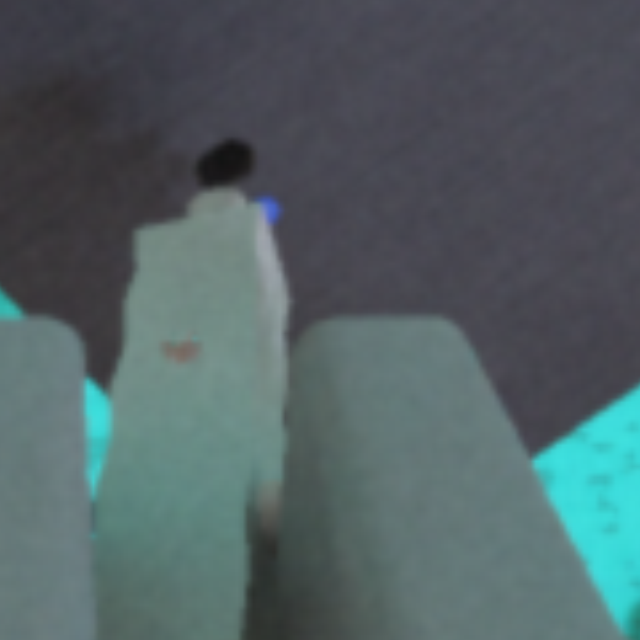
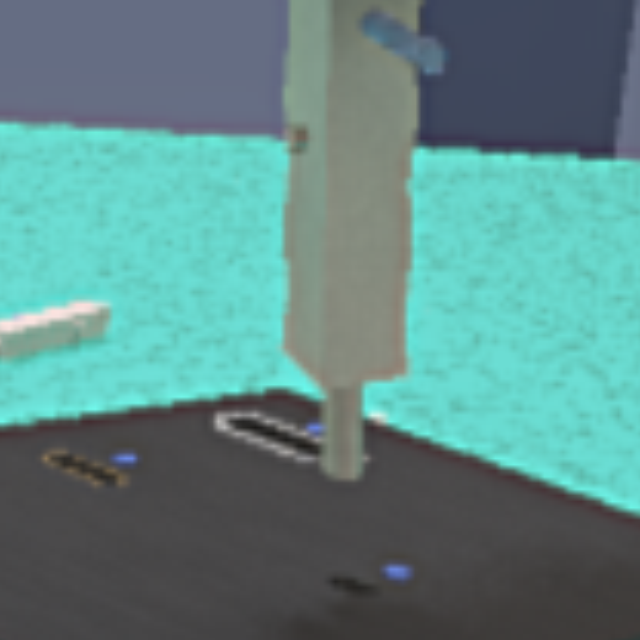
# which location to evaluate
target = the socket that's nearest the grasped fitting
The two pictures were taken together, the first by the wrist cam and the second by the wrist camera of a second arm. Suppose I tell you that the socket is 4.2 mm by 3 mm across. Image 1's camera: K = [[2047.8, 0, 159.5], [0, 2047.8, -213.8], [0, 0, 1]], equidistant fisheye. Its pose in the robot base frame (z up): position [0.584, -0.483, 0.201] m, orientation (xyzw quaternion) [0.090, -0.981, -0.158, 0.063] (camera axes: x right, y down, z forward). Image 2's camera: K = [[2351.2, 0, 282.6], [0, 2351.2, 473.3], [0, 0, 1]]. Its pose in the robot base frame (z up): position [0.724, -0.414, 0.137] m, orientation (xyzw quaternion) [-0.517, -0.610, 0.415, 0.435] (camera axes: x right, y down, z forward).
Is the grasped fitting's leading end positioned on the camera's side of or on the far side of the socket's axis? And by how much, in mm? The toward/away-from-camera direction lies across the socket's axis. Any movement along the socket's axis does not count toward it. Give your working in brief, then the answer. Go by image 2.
Image 2: leading end at (341, 470), socket at (355, 585)
Image 1: leading end at (218, 207), socket at (225, 165)
Let g be the gap along the axis, d the offset away from image 2's camera, and s the offset to the right in image 2
s ≈ -2.0 mm
In image 2 it looks 8.3 mm out along the axis: 0.95 g + 0.32 d = 8.3
In image 1 it looks -1.1 mm across the axis (right is positive): 0.92 d - 0.39 s = -1.1
Solving: g = 9.4 mm, d = -2.0 mm
=> 2.0 mm to the camera's side

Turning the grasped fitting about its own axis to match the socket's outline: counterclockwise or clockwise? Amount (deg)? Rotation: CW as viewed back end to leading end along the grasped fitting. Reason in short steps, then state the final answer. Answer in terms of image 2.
Across its leading end, its midline runs from (325, 472) to (357, 467)
Matched to the socket, that would run from (329, 475) to (353, 465)
So it's rolled about 22° clockwise
=> 22° counterclockwise

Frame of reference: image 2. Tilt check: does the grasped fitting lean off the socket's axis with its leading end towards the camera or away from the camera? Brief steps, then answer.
If it were straight, the grasped fitting would be seen about 74° from end-on
It's seen about 64° from end-on
Its back end leans 74 - 64 = 10° towards the camera, so its leading end points away from the camera
=> away

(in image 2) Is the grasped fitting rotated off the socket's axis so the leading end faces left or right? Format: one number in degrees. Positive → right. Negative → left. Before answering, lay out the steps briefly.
Leading end at (341, 470)
30 mm back along its center line: (350, 73)
If it were straight, that would be at (387, 61)
The difference has a component of 34.6 px left
At about 14.46 px/mm, that's 34.6 / 14.46 = 2.4 mm
Its back end leans asin(2.4 / 30) = 5° that way, so its leading end points right
=> 5
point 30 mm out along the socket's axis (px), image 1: (290, 426)
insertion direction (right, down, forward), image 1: [-0.09, -0.32, 0.94]
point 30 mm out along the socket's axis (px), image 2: (401, 192)
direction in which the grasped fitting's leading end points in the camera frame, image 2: [-0.01, 0.90, 0.43]
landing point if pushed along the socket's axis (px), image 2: (327, 590)
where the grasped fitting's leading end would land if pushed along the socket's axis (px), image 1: (201, 137)

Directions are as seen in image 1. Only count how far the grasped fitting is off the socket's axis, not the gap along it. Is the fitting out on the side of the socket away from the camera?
No

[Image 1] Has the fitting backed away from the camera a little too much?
No

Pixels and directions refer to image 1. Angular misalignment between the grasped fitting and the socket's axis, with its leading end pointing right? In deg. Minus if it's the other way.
7
